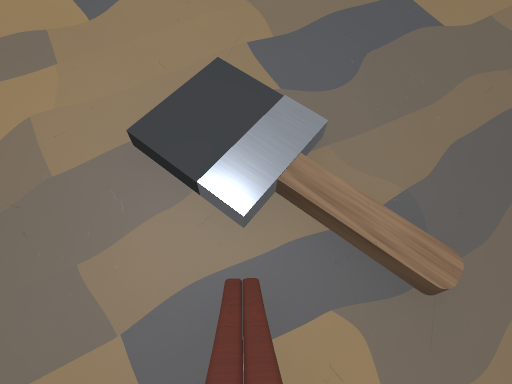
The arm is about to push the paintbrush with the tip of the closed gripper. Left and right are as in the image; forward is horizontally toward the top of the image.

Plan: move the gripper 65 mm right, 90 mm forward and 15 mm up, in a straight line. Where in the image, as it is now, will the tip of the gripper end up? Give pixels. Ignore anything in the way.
(379, 94)

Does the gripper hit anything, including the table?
Yes.

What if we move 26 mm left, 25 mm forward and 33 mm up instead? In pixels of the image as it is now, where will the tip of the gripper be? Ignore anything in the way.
(165, 194)

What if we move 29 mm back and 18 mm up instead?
(240, 378)
